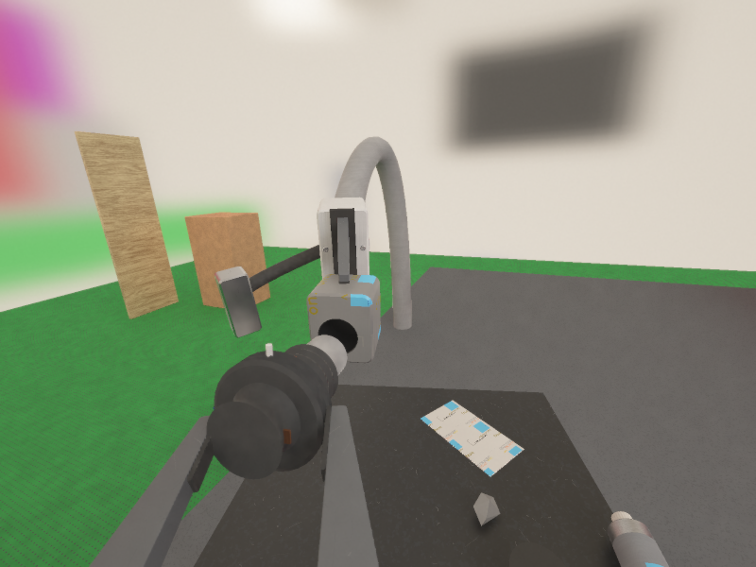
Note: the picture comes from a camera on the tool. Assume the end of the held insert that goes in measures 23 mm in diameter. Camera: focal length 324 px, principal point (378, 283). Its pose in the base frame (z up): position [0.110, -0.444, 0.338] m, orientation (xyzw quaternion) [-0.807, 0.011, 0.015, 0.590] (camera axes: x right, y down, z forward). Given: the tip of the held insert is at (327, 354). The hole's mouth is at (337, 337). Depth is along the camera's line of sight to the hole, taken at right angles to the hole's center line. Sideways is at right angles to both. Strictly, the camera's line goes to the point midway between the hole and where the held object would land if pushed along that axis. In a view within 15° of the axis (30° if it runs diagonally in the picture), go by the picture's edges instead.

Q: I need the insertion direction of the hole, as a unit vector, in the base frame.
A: [0.13, 0.99, 0.05]

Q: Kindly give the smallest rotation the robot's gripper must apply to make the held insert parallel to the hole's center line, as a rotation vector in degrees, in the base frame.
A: [10, -2, 6]

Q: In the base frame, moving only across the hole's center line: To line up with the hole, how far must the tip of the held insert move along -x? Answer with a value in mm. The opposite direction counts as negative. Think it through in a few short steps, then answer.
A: Move right ≈ 0.9 mm, along [0.88, -0.10, -0.47]
Move farther from the camera ≈ 3.2 mm, along [-0.46, 0.11, -0.88]
x: 0.9 × 0.88 + 3.2 × -0.46 = -0.7 mm
=> 0.7

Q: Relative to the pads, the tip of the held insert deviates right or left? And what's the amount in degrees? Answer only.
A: 16 degrees right

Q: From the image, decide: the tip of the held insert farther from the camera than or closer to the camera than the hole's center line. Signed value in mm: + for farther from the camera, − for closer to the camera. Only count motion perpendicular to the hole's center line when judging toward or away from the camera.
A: -3.2

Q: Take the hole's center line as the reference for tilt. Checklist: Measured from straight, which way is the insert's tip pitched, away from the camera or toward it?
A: The tip is pitched 6° away from the camera.

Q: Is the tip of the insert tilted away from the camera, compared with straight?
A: Yes

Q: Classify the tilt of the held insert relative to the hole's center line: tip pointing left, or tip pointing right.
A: Right

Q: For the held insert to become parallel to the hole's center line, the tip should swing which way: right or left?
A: Left

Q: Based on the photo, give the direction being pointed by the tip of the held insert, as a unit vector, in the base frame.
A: [0.23, 0.97, -0.13]

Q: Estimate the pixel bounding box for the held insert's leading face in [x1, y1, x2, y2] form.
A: [308, 335, 346, 373]

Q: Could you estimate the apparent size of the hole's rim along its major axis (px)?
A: 40

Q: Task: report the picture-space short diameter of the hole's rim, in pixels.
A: 33

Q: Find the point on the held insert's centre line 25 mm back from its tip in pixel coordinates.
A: (306, 375)

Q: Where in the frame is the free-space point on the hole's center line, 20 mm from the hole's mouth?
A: (328, 355)

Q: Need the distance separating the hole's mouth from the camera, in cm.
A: 20.2 cm

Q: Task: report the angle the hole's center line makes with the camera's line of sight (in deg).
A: 33

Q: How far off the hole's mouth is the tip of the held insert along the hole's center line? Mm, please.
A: 24.2 mm

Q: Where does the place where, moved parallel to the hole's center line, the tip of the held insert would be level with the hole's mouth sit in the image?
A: (338, 332)

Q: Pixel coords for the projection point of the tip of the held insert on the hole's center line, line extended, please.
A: (326, 359)

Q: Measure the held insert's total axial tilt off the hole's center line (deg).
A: 11
